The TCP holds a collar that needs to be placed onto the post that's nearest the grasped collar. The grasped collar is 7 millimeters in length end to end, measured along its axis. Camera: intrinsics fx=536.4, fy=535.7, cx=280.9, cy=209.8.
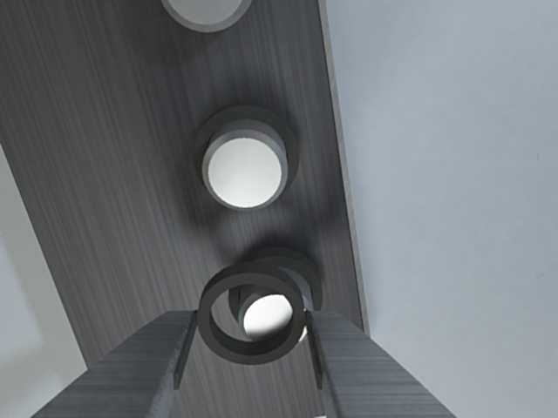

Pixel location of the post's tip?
(276, 323)
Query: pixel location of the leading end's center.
(251, 307)
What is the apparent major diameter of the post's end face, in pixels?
64 px
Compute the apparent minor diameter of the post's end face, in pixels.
54 px
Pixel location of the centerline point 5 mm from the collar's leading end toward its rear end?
(251, 317)
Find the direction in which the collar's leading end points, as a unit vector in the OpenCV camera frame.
[-0.03, -0.38, 0.93]
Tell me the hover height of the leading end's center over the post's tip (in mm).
0.2 mm
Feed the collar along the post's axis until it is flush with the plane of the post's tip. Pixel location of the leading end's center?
(251, 307)
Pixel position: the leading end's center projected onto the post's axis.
(276, 323)
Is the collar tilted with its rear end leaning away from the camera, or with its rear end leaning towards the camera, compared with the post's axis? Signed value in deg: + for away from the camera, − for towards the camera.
0
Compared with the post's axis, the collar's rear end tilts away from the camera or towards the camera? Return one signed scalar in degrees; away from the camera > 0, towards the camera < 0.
0
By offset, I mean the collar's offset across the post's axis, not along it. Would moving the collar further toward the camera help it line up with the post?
No
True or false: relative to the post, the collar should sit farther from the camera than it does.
True
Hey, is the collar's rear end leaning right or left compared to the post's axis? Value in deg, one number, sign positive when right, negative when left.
0
